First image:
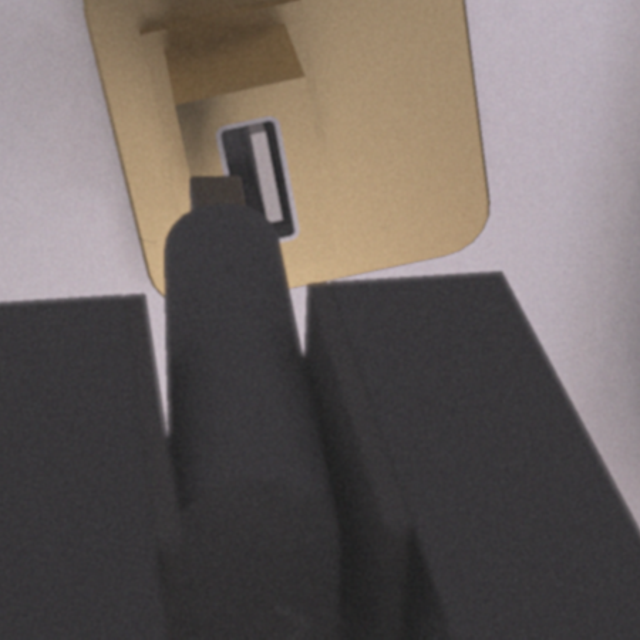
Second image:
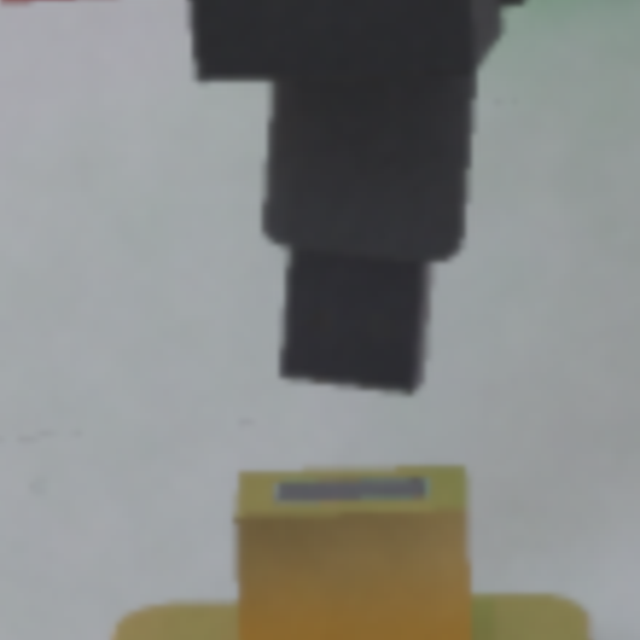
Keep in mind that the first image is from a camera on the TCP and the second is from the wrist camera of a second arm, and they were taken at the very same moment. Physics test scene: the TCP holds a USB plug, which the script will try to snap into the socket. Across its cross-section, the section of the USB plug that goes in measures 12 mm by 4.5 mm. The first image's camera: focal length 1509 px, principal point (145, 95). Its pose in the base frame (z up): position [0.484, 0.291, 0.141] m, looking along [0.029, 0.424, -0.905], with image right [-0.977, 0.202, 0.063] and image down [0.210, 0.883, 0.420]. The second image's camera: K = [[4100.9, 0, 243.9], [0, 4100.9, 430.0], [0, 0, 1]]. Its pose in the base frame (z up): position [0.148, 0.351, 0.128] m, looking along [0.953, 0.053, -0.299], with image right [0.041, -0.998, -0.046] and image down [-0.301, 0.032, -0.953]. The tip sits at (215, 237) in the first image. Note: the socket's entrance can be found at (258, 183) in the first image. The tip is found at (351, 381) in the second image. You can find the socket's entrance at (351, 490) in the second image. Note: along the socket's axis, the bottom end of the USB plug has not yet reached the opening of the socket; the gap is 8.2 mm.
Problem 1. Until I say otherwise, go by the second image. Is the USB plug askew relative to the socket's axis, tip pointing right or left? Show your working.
Tip at (351, 381)
20 mm back along its center line: (368, 153)
If it were straight, that would be at (342, 154)
The difference has a component of 26.5 px right
At about 11.85 px/mm, that's 26.5 / 11.85 = 2.2 mm
Its tail end leans asin(2.2 / 20) = 6° that way, so its tip points left
So: Left
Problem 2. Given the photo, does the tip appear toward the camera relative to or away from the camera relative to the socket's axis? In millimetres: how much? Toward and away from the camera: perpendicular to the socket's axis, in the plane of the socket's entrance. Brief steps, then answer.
The second image: tip at (351, 381), socket at (351, 490)
The first image: tip at (215, 237), socket at (258, 183)
Let g be the gap along the axis, d the offset away from the second image's camera, and s the offset to the right in the second image
s ≈ 0.3 mm
In the second image it looks 9.3 mm out along the axis: 0.95 g + 0.31 d = 9.3
In the first image it looks -4.9 mm across the axis (right is positive): -1.0 d + 0.04 s = -4.9
Solving: g = 8.2 mm, d = 4.9 mm
So: Away, 4.9 mm
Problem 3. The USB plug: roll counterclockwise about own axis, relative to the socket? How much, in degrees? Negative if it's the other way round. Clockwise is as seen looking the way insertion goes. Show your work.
Across its tip, its midline runs from (283, 373) to (420, 389)
Matched to the socket, that would run from (281, 376) to (421, 386)
So it's rolled about 11° clockwise
So: -11
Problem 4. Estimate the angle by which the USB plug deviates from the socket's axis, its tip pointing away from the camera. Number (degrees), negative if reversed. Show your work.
If it were straight, the USB plug would be seen about 73° from end-on
It's seen about 75° from end-on
Its tail end leans 75 - 73 = 2° away from the camera, so its tip points toward the camera
So: -2
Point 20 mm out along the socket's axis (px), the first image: (290, 300)
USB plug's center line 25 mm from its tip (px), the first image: (230, 380)
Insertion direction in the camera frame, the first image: [-0.06, -0.42, 0.91]
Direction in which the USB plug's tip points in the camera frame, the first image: [0.00, -0.33, 0.94]
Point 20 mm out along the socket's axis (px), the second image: (342, 263)
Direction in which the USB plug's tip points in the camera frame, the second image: [-0.07, 0.96, 0.26]
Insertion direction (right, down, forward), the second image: [0.05, 0.95, 0.30]
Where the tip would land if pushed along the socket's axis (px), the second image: (355, 472)
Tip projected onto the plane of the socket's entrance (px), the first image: (206, 193)
